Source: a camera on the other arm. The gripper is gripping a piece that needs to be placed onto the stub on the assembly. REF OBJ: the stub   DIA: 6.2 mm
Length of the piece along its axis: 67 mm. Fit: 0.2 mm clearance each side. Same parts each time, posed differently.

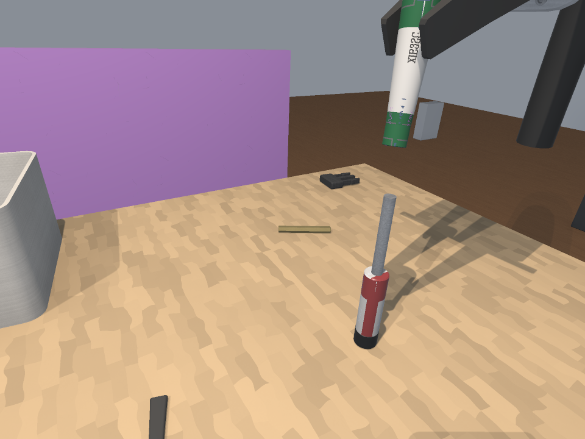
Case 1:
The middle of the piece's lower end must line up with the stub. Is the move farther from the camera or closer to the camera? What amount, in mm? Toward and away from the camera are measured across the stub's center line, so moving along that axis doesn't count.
closer, 1 mm

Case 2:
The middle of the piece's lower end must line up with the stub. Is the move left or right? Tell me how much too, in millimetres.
right, 2 mm

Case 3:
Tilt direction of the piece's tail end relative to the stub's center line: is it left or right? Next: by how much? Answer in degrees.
right, 1°

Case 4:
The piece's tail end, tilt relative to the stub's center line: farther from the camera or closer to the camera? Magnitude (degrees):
farther, 12°

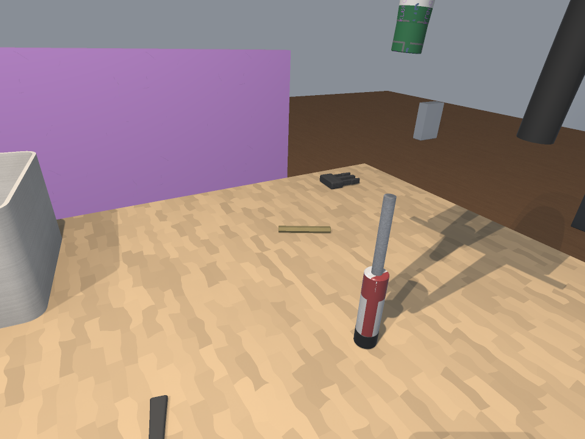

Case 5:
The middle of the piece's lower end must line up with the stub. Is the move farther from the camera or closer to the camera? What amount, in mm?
farther, 16 mm

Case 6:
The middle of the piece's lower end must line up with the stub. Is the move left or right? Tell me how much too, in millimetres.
right, 4 mm

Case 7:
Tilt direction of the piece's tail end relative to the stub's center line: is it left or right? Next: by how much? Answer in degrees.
right, 3°

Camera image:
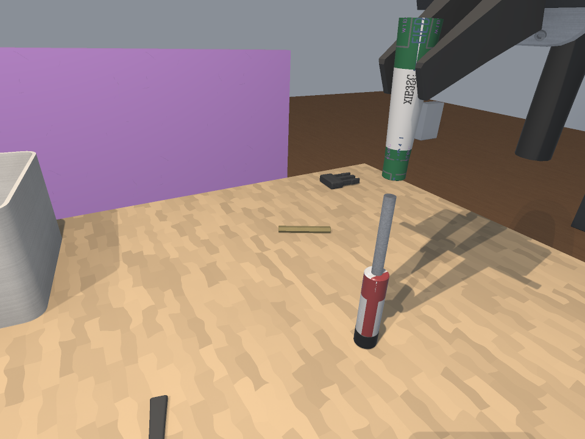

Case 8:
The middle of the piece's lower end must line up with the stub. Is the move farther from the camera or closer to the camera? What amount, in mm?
0 mm

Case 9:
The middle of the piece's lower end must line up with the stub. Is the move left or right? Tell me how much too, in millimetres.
0 mm

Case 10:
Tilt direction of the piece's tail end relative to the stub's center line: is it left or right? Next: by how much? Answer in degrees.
0°

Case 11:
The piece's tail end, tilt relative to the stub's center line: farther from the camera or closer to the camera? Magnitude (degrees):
0°

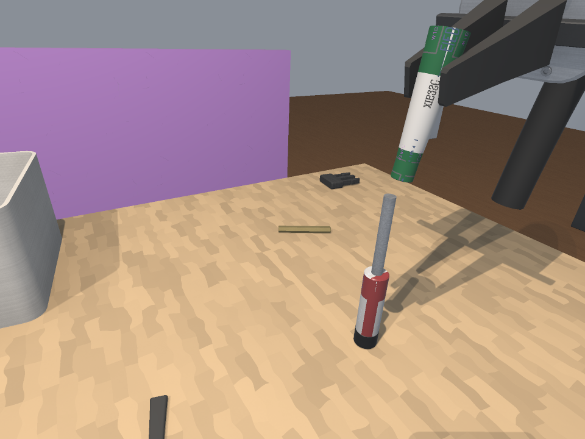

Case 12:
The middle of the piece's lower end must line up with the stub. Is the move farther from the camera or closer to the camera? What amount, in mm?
closer, 6 mm

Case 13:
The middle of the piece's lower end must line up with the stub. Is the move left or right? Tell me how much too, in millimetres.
left, 4 mm

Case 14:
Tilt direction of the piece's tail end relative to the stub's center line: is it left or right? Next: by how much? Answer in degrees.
right, 7°

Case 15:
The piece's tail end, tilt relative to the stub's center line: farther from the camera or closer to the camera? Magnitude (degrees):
farther, 6°

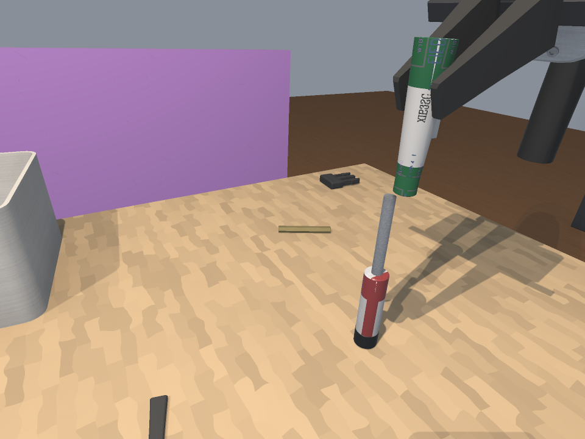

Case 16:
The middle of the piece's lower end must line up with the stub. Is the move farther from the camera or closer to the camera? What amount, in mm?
farther, 1 mm

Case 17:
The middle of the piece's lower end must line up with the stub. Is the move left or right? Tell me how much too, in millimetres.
left, 6 mm

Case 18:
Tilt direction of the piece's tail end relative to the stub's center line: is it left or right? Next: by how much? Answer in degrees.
right, 1°

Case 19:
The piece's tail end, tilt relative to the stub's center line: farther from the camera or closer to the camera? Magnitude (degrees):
closer, 1°

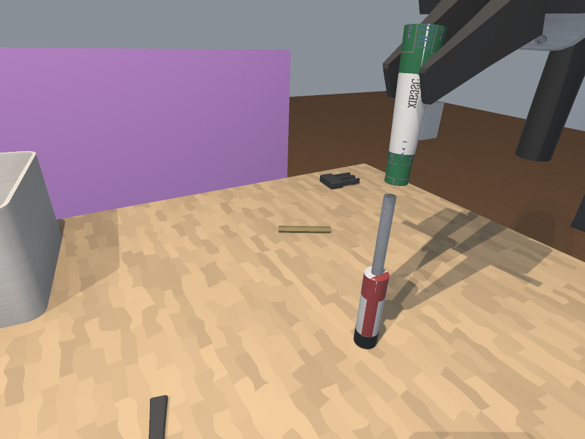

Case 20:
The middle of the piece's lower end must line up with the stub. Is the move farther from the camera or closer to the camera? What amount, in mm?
farther, 1 mm

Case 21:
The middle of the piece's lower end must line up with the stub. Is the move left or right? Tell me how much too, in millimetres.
left, 2 mm

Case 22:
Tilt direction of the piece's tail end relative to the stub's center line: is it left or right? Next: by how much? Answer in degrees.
right, 1°

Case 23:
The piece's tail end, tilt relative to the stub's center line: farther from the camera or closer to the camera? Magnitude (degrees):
farther, 6°

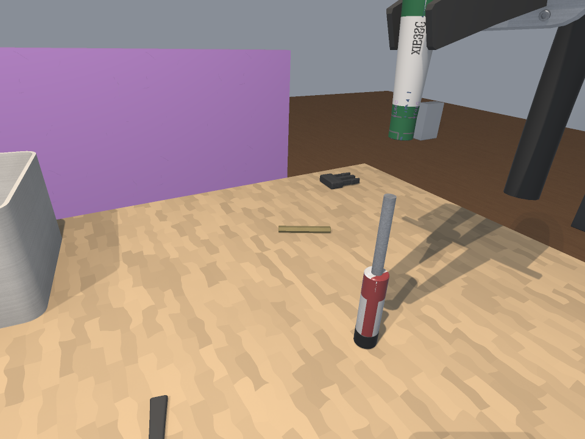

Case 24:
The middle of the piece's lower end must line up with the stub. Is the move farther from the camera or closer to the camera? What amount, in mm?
closer, 1 mm

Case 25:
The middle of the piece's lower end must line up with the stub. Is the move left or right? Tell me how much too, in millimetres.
0 mm

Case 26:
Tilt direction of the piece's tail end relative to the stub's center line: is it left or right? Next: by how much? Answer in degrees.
left, 1°

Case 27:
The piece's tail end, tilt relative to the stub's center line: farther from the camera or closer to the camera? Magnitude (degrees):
farther, 2°
